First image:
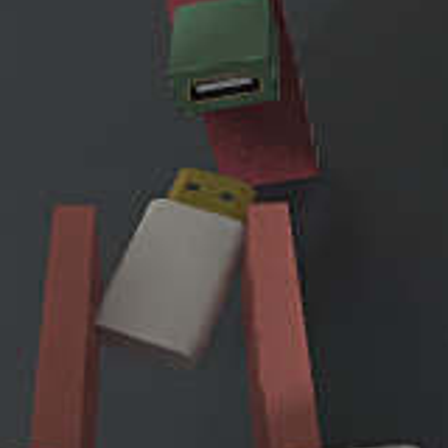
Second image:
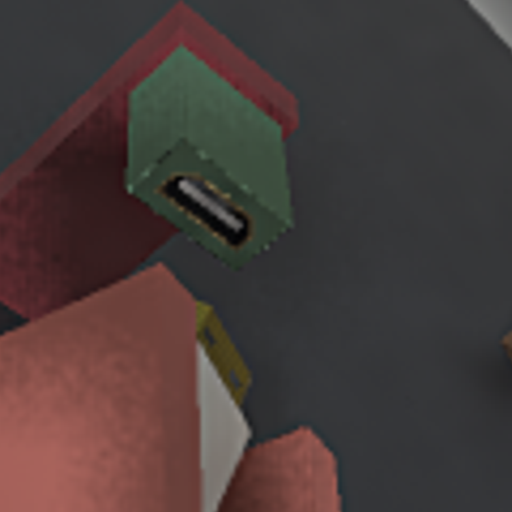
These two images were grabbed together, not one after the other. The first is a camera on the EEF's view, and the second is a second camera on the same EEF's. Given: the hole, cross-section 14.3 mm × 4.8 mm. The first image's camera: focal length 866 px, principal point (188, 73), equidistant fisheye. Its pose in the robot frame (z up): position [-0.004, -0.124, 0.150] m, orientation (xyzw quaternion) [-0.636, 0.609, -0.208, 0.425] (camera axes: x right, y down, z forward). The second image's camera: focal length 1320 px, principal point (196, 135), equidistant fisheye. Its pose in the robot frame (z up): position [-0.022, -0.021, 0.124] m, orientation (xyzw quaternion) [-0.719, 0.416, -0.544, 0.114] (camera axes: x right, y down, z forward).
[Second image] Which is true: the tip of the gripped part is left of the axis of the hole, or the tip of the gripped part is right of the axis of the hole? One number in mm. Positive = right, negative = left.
0

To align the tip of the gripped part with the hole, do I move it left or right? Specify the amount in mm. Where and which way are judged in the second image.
0 mm

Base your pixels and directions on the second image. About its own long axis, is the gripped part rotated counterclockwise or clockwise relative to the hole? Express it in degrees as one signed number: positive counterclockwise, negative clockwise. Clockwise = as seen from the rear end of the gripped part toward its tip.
-15

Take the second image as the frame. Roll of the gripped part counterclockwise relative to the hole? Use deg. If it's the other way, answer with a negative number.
-15

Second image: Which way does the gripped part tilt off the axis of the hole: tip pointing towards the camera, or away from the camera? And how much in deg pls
10 deg away

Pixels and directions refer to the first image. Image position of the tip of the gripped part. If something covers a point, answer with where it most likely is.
(218, 181)

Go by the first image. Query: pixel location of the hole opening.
(224, 86)

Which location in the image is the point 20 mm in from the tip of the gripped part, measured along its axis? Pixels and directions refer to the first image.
(176, 273)

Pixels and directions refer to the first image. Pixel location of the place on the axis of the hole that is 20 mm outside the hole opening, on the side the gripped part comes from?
(220, 152)

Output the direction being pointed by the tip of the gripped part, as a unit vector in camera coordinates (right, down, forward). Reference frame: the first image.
[0.36, -0.68, 0.64]

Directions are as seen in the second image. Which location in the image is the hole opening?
(210, 208)

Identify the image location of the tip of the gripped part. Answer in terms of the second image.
(216, 345)

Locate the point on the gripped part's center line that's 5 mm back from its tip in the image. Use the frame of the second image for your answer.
(204, 367)

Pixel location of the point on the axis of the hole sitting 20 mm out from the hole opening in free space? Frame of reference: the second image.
(215, 304)

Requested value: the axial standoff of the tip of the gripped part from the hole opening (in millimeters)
28

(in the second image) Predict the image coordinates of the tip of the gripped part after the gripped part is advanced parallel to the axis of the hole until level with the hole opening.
(209, 208)

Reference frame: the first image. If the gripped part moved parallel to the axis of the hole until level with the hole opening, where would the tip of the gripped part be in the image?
(223, 87)
